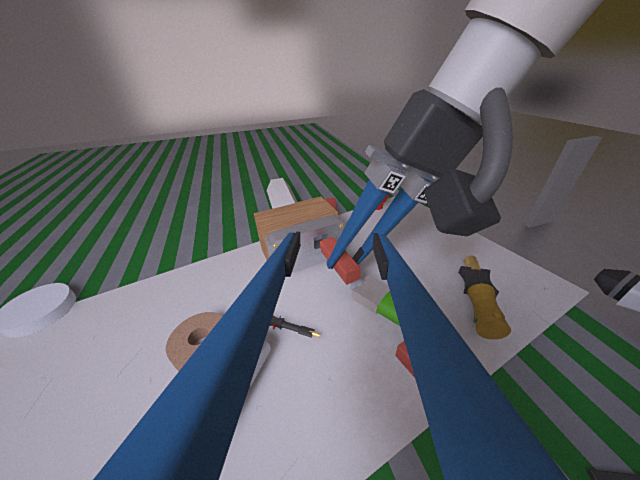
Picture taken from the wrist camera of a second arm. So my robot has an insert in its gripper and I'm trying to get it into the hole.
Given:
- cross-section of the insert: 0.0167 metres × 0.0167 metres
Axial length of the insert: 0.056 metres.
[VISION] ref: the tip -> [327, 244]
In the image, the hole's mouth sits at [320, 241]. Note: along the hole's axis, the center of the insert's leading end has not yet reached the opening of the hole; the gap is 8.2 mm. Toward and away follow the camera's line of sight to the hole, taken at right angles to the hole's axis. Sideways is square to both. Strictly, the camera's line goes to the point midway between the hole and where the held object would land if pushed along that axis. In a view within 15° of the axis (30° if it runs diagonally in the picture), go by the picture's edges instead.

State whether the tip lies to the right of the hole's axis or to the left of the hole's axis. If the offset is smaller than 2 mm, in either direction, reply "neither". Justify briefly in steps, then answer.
Tip at [327, 244], hole at [320, 241]
Gap along the axis ≈ 8.2 mm
Pushed straight in, it lands at [323, 240]
Its miss has a component of 2.8 px to the right
Scale that way ≈ 0.89 px/mm
Offset = 2.8 / 0.89 = 3.1 mm
Answer: right
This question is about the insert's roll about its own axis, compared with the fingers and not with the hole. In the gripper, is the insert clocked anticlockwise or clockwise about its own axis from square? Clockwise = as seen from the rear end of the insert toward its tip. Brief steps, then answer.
Across its tip, its midline runs from [320, 246] to [333, 242]
Square in the fingers, that would run from [321, 243] to [332, 245]
So it's rolled about 30° anticlockwise
Answer: anticlockwise
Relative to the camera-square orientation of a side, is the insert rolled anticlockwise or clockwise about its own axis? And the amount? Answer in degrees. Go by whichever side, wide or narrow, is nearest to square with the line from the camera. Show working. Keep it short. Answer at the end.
Across its tip, its midline runs from [320, 246] to [333, 242]
Square to the camera, that would run from [321, 249] to [332, 239]
So it's rolled about 25° clockwise
Answer: 25° clockwise
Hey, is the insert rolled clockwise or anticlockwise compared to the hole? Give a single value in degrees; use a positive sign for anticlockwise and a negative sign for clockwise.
+4
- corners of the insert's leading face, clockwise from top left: [319, 241], [332, 236], [333, 247], [321, 252]
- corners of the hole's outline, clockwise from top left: [313, 237], [327, 233], [327, 245], [314, 249]
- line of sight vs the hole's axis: 43°
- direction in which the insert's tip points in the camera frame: [-0.43, -0.52, 0.74]
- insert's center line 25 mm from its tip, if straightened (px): [337, 257]
